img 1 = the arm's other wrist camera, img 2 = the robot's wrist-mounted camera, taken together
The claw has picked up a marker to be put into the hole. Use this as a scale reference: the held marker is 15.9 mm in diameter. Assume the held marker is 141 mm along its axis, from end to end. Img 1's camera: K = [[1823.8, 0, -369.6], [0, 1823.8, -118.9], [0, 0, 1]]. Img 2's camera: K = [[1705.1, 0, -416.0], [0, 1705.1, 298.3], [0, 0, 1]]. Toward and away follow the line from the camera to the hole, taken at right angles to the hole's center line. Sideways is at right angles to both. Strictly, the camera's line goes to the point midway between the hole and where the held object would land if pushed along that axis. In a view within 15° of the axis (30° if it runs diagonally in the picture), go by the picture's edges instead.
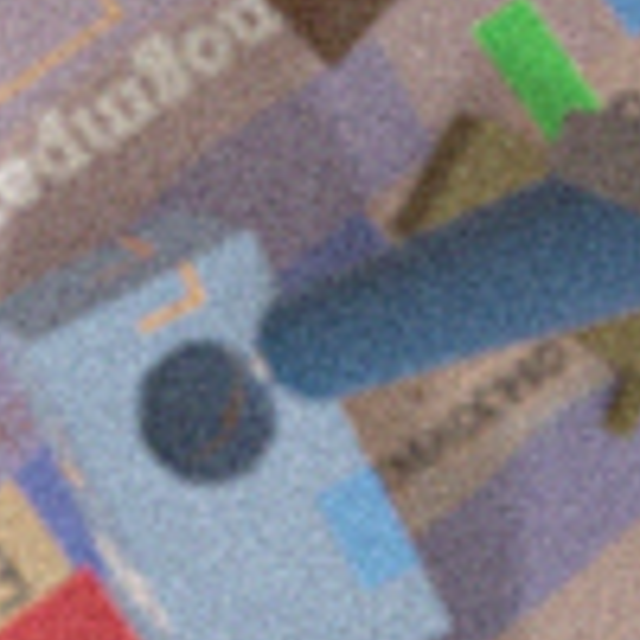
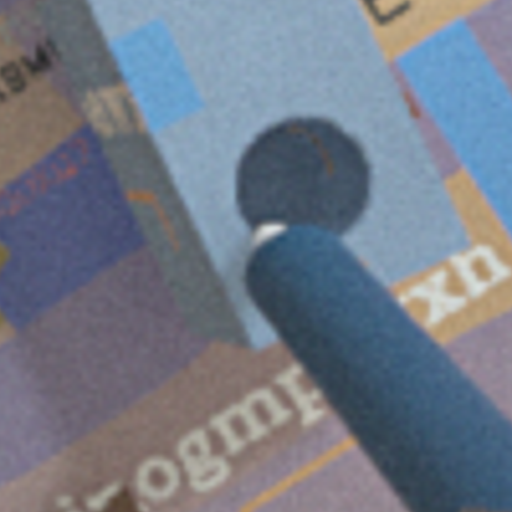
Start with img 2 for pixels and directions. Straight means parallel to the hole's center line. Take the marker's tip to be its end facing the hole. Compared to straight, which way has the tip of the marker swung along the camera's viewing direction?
Away from the camera
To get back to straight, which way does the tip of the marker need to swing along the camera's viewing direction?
Toward the camera
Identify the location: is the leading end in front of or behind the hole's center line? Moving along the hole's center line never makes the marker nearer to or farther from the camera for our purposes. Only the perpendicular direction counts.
in front
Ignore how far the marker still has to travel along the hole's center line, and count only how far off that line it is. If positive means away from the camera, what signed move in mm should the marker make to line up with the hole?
+7.0 mm
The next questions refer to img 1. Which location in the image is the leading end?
(254, 366)
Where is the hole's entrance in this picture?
(208, 411)
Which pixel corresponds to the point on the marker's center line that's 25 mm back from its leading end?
(323, 340)
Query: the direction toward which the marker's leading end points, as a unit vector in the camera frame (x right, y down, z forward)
[-0.07, 0.39, 0.92]
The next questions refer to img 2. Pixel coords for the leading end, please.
(258, 227)
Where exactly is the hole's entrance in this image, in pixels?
(303, 185)
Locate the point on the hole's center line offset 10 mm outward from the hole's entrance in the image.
(327, 185)
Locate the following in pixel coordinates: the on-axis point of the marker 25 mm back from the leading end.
(307, 284)
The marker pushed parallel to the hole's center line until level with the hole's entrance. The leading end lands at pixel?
(258, 227)
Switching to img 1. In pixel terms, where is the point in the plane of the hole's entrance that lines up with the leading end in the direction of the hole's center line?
(253, 365)
